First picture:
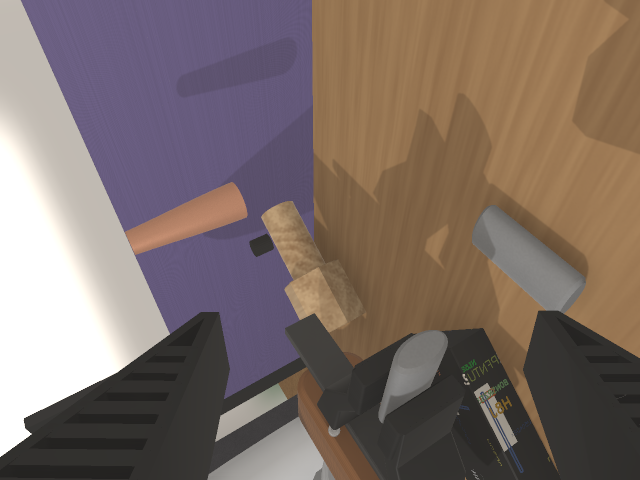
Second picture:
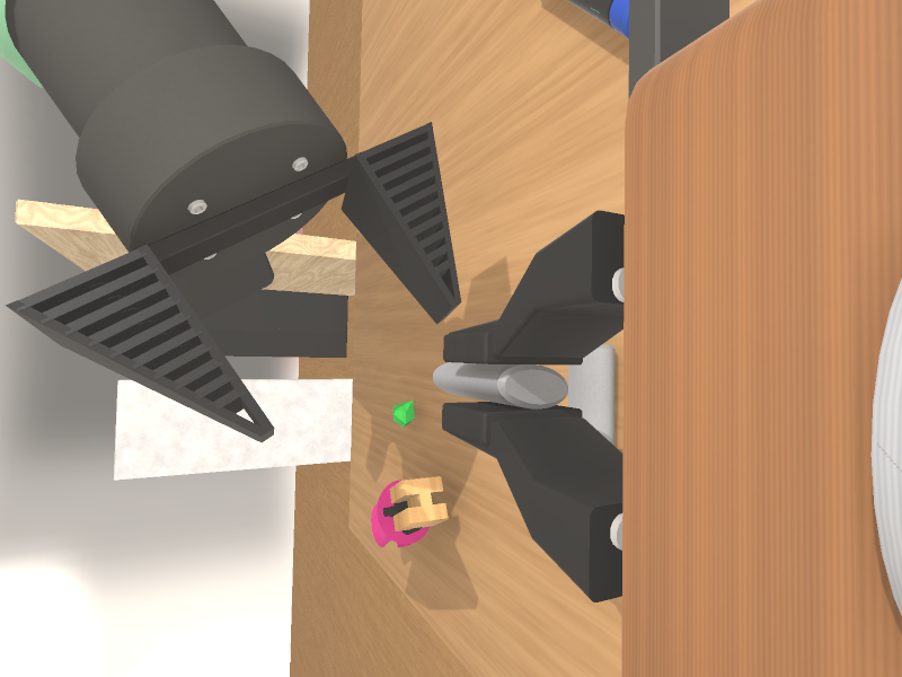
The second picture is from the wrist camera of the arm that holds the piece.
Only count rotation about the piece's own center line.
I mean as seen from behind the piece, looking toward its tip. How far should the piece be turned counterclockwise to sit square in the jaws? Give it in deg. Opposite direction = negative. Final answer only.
+5

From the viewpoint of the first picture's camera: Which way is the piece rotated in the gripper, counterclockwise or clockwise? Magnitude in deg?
5 degrees counterclockwise

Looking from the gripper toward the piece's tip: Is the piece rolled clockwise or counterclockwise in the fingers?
Clockwise
